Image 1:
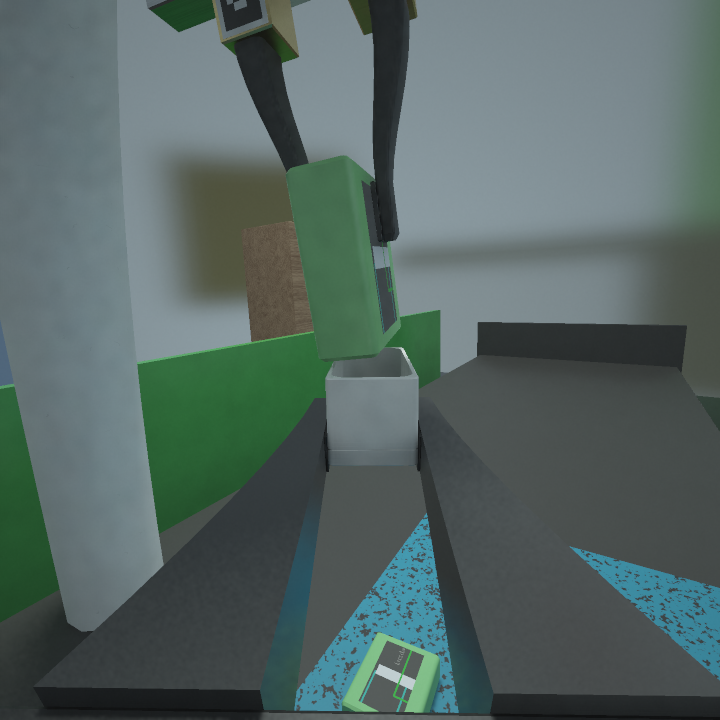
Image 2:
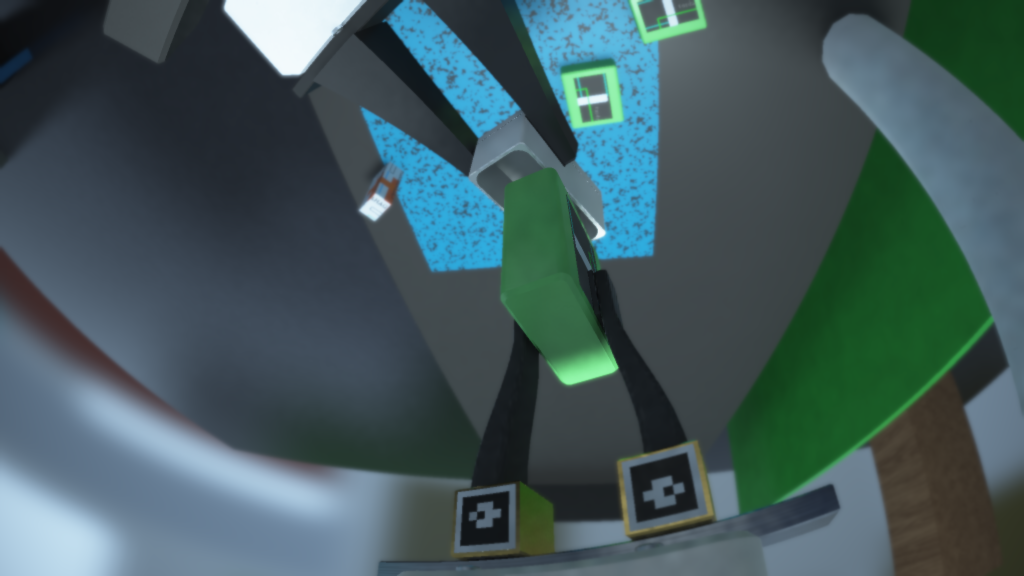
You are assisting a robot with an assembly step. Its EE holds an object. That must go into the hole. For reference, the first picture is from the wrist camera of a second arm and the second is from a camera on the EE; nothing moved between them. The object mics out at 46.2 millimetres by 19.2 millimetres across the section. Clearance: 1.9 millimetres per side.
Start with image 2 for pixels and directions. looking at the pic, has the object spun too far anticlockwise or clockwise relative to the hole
clockwise
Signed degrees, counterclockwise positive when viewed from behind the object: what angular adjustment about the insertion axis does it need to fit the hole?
+13
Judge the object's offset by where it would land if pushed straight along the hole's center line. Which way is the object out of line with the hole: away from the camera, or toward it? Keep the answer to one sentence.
It is out of line away from the camera.
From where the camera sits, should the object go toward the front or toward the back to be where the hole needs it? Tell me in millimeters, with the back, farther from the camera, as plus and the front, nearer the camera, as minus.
-3.6 mm
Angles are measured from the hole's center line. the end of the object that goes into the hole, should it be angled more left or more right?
right
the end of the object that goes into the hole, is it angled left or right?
left
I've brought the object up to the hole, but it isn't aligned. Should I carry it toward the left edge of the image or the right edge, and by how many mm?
The left edge, 5.4 mm
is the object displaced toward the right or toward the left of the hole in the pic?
toward the right
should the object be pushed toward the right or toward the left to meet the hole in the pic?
toward the left
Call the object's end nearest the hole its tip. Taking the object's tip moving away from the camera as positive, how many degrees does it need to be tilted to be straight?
-7°
